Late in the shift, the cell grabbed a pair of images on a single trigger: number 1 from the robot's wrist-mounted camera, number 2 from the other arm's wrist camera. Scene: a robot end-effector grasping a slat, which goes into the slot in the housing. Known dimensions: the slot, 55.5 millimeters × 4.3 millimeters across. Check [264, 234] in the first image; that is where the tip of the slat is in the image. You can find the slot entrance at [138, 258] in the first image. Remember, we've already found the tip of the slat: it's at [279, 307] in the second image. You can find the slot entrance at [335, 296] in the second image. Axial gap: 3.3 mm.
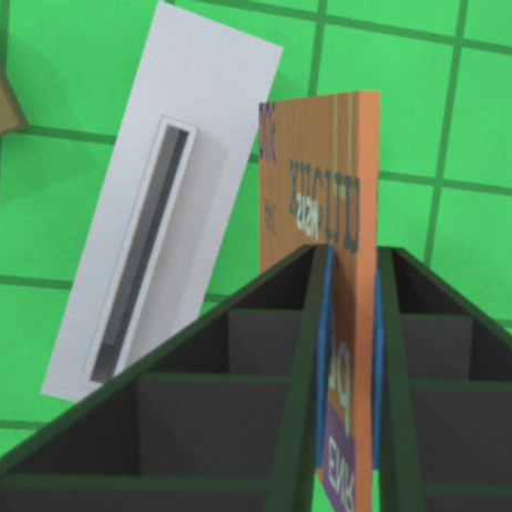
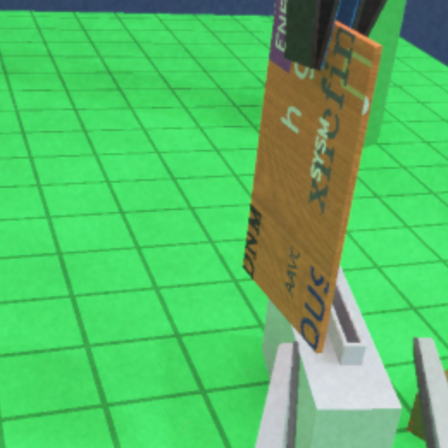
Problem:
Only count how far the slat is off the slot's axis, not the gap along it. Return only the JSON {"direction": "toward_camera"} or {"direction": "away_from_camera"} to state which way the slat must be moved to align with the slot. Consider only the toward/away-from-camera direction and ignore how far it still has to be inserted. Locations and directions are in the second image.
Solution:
{"direction": "away_from_camera"}

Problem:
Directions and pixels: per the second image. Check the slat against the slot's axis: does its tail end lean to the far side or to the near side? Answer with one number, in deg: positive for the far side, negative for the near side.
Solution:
0

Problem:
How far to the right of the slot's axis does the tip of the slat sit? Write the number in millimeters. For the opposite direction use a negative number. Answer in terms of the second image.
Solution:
-18

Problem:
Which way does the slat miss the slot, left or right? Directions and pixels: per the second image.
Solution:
left

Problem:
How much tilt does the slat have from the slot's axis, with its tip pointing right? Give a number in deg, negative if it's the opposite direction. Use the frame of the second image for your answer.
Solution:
-1

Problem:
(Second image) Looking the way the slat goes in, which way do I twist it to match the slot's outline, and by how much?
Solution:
Clockwise, 18°
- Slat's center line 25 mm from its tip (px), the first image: [281, 250]
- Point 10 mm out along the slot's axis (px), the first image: [139, 265]
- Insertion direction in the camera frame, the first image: [-0.26, -0.20, 0.94]
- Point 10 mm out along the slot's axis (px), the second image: [340, 271]
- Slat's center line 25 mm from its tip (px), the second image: [289, 241]
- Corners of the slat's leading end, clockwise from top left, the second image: [242, 268], [248, 267], [322, 353], [316, 354]
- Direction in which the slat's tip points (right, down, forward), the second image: [-0.12, 0.84, 0.53]
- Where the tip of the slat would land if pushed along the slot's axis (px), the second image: [278, 315]
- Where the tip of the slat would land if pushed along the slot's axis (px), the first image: [262, 232]

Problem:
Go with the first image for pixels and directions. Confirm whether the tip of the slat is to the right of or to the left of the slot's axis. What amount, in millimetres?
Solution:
26 mm right
